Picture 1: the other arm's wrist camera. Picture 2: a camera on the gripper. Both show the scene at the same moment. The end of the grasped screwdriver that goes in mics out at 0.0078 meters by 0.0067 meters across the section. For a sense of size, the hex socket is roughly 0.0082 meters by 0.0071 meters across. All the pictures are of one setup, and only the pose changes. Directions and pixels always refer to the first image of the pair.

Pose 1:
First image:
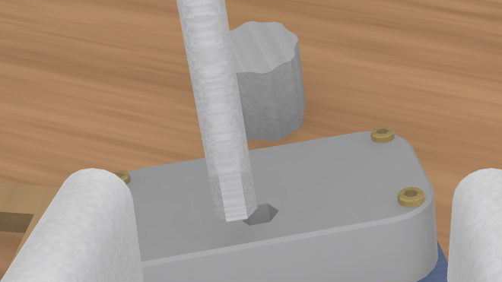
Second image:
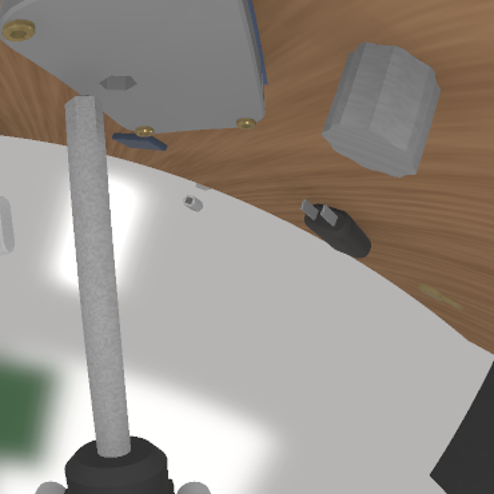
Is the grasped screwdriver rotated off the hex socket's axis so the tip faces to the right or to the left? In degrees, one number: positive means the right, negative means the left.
-1
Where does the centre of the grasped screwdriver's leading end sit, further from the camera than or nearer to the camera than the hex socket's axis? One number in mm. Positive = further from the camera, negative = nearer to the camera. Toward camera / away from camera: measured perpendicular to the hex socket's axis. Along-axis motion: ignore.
-6.2
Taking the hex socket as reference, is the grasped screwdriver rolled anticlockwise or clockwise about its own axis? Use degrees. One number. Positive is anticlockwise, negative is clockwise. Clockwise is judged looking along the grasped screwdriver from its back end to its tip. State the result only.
-1
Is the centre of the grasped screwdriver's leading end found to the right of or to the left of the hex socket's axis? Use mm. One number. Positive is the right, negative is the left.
-4.0
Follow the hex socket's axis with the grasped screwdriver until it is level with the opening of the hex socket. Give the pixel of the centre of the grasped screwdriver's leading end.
x=241, y=235

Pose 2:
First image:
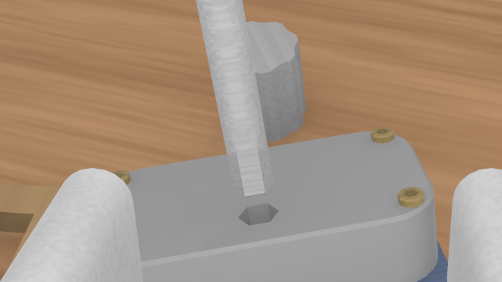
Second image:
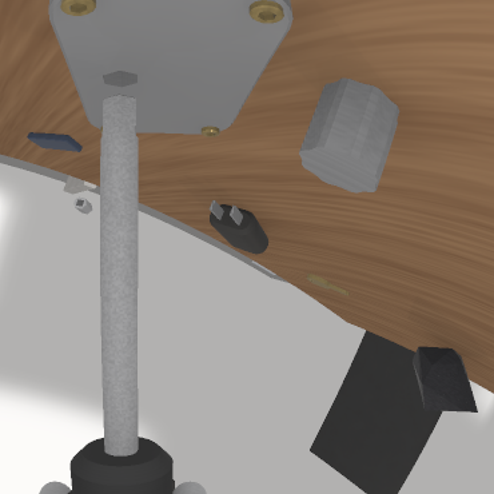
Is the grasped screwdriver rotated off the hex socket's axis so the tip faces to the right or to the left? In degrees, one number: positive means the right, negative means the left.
0
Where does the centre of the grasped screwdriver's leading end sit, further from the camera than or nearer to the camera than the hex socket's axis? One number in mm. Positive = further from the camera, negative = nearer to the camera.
0.0
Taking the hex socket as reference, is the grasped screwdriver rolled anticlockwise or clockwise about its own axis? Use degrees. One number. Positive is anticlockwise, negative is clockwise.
0
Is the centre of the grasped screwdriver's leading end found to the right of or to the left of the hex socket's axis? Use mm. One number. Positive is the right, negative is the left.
+0.2
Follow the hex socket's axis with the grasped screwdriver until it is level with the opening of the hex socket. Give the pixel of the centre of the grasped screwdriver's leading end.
x=259, y=214

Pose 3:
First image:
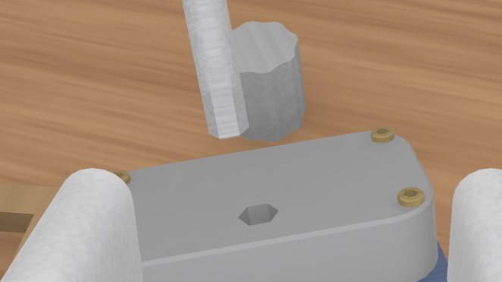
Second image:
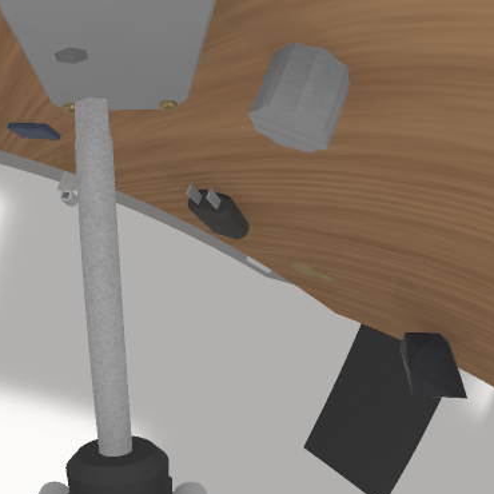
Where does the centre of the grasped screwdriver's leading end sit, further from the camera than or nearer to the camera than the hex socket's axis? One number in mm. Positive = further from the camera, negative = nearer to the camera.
+5.4
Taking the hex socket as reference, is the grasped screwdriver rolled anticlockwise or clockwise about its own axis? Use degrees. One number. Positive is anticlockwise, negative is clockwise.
+1
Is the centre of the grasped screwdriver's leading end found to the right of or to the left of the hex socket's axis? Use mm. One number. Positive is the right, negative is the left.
-2.6
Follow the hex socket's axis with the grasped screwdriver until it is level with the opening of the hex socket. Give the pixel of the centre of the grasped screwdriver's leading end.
x=243, y=203

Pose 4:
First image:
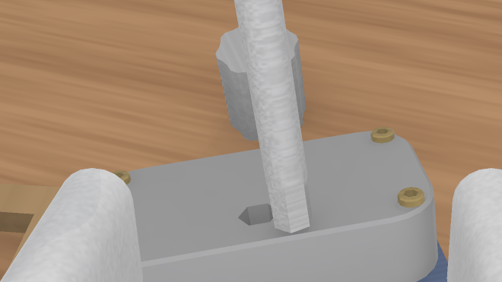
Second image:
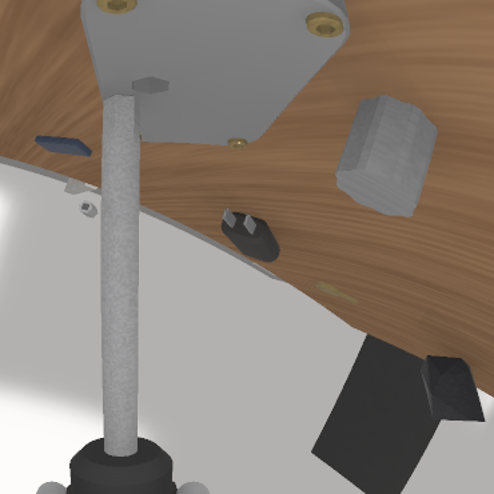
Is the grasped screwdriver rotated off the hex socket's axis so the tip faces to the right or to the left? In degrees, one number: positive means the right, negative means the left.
0
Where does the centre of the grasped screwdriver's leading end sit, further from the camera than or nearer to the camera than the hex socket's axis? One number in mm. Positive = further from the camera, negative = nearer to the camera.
-5.9
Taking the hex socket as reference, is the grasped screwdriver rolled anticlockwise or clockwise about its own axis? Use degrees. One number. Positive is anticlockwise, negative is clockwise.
+17
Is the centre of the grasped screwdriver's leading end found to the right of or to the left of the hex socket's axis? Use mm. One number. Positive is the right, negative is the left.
+6.4
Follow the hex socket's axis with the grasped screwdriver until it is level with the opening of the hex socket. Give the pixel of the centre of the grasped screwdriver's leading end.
x=294, y=224

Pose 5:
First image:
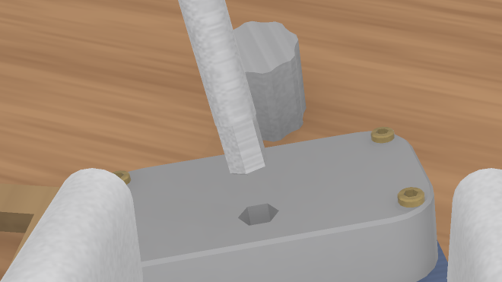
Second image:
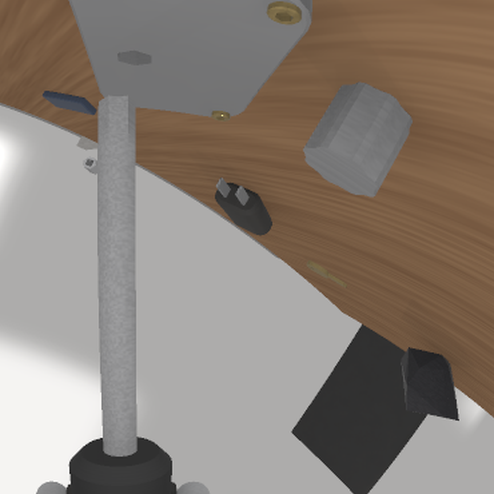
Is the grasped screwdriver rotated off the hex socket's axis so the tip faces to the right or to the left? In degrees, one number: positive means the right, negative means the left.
+5
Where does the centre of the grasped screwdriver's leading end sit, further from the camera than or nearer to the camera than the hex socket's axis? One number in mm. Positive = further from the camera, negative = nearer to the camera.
-2.2
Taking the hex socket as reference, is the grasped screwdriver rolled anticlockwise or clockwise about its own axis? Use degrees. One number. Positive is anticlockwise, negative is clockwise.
+21
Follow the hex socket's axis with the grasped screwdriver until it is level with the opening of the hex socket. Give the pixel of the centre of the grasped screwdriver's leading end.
x=259, y=220

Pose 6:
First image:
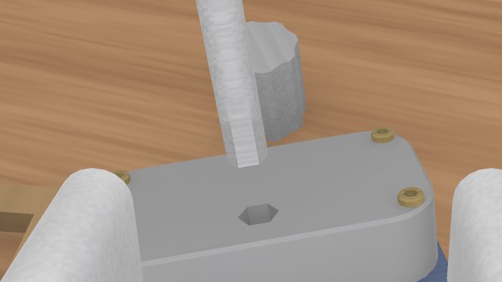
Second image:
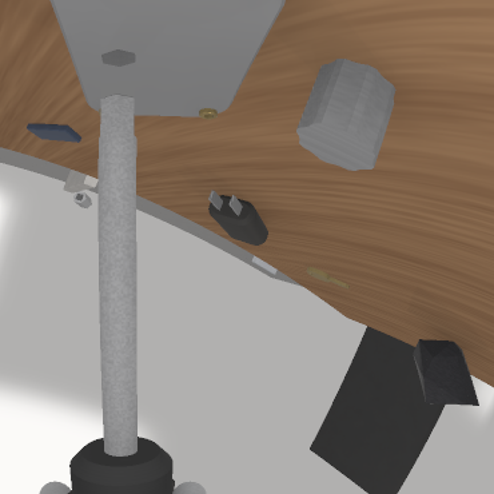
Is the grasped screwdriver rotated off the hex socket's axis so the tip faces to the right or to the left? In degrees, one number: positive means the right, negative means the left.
0
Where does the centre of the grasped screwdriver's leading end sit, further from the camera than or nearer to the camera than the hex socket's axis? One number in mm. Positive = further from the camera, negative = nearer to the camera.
0.0
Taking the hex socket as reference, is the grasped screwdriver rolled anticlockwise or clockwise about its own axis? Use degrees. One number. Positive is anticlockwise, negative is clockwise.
0
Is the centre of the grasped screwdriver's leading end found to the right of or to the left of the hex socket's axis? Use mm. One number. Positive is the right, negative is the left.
0.0
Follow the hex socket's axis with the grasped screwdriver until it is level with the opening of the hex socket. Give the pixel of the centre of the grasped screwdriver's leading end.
x=258, y=214
